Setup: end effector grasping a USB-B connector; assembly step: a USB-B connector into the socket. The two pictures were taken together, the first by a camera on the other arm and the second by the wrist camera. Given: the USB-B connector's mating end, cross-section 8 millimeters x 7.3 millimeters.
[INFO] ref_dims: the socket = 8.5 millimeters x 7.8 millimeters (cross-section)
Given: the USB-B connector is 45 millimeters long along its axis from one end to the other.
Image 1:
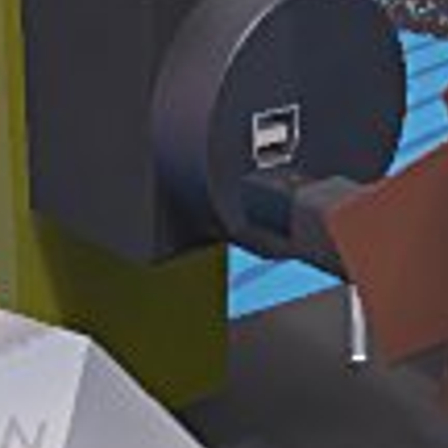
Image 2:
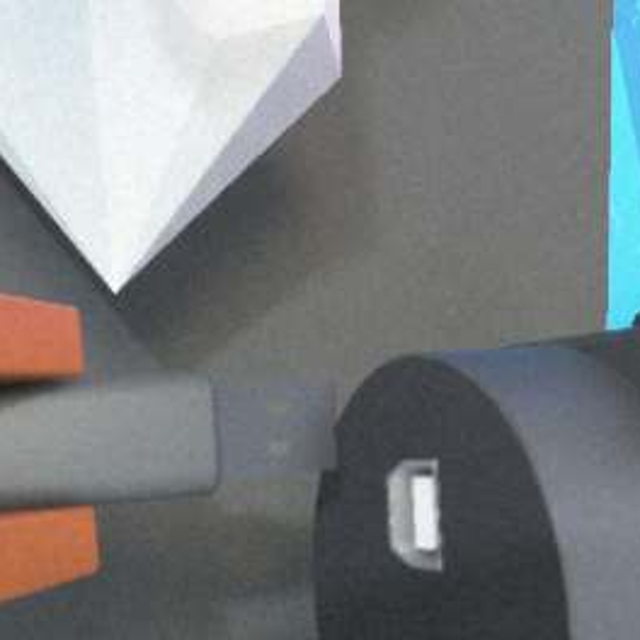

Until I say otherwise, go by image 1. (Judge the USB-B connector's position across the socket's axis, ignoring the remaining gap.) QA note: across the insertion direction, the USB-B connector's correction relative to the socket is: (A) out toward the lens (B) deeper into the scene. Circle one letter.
B
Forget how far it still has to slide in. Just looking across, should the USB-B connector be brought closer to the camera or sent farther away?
farther away
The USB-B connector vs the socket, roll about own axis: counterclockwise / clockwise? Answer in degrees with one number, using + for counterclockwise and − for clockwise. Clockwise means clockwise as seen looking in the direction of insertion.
0
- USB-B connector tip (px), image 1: (260, 194)
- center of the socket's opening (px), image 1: (275, 137)
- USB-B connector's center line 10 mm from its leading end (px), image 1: (306, 213)
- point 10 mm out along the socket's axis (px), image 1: (320, 153)
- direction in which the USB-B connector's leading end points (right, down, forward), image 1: [-0.70, -0.33, 0.63]
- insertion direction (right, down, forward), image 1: [-0.70, -0.33, 0.63]
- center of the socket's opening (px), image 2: (412, 513)
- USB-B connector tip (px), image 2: (319, 425)
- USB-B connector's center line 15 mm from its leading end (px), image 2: (165, 436)
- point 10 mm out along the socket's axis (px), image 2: (311, 523)
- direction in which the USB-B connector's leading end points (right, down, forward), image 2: [0.94, -0.10, 0.32]
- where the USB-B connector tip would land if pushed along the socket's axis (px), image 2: (377, 421)
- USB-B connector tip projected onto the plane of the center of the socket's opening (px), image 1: (234, 183)
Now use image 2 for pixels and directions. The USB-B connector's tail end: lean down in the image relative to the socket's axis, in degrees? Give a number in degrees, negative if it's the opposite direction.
0
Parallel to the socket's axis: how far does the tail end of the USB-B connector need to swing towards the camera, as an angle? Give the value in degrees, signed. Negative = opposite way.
0
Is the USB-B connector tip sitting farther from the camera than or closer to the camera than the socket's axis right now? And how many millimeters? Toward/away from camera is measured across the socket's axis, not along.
5.4 mm farther
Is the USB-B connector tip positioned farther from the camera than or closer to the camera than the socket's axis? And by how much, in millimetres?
5.4 mm farther
